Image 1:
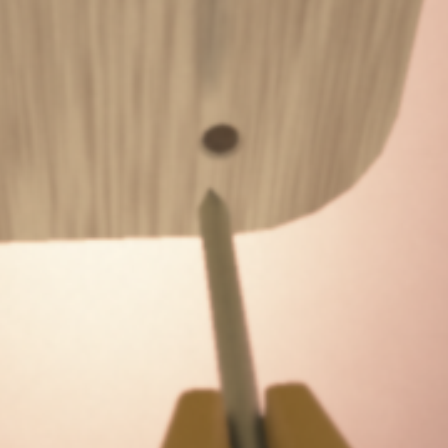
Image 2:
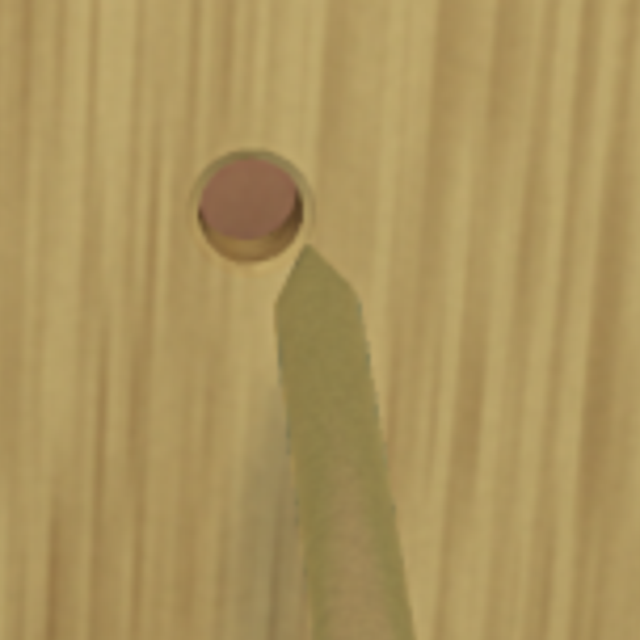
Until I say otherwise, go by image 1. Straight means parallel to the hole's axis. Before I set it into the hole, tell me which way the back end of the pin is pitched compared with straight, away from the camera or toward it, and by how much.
Toward the camera by 16°
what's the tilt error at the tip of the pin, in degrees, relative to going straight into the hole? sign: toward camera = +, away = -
-16°
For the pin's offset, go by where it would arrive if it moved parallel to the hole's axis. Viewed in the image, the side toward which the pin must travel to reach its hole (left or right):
Right
